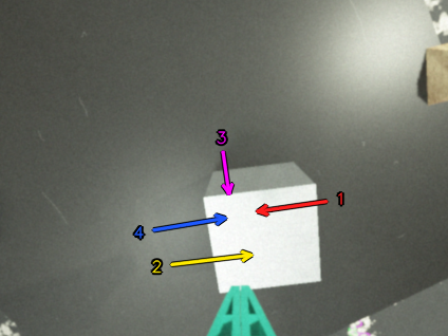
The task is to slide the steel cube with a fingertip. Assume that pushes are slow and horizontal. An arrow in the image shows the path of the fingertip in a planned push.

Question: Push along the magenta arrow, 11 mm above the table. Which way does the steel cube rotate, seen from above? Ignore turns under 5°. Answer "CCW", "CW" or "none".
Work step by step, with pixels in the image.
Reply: The push goes from (223, 152) to (228, 193).
In the image, it goes mostly down.
The center of mass is at (260, 219). Projected to the push's height, it's at (258, 209).
The push's line passes left of the center of mass.
Pushing down, left of the center of mass, turns it counterclockwise.
Answer: CCW
